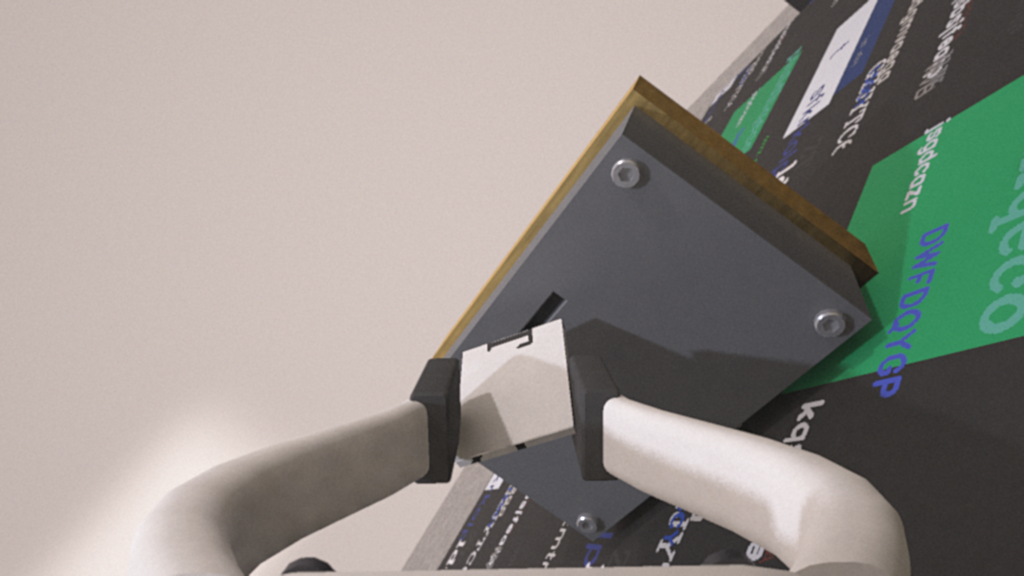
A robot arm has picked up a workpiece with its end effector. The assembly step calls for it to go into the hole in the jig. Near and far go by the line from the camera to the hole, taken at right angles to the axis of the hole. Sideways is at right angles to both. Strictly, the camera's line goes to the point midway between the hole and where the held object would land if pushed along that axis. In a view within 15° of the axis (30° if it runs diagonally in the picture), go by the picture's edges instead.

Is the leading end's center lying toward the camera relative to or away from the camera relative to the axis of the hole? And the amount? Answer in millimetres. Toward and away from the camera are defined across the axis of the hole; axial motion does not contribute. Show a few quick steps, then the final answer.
Leading end at (513, 338), hole at (530, 331)
Gap along the axis ≈ 8.0 mm
Pushed straight in, it lands at (521, 320)
Its miss has a component of 6.6 px toward the camera
Scale that way ≈ 3.47 px/mm
Offset = 6.6 / 3.47 = 1.9 mm
Final answer: toward, 1.9 mm

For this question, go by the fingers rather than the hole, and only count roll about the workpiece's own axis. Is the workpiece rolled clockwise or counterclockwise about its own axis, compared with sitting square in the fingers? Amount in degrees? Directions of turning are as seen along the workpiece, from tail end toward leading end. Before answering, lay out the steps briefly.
Across its leading end, its midline runs from (465, 354) to (562, 321)
Square in the fingers, that would run from (460, 339) to (566, 337)
So it's rolled about 22° counterclockwise
Final answer: counterclockwise, 22°

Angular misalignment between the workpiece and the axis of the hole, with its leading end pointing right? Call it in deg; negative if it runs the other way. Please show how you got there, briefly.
Leading end at (513, 338)
30 mm back along its center line: (514, 439)
If it were straight, that would be at (471, 423)
The difference has a component of 46.2 px right
At about 5.33 px/mm, that's 46.2 / 5.33 = 8.7 mm
Its tail end leans asin(8.7 / 30) = 17° that way, so its leading end points left
Final answer: -17

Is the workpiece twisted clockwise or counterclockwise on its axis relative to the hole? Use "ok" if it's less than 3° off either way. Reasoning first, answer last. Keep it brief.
Across its leading end, its midline runs from (465, 354) to (562, 321)
Matched to the hole, that would run from (486, 372) to (542, 302)
So it's rolled about 35° clockwise
Final answer: clockwise
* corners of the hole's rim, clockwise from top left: (553, 292), (565, 300), (508, 367), (497, 360)
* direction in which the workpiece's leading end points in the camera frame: [-0.01, -0.57, 0.82]
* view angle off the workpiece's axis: 39°
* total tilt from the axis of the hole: 17°
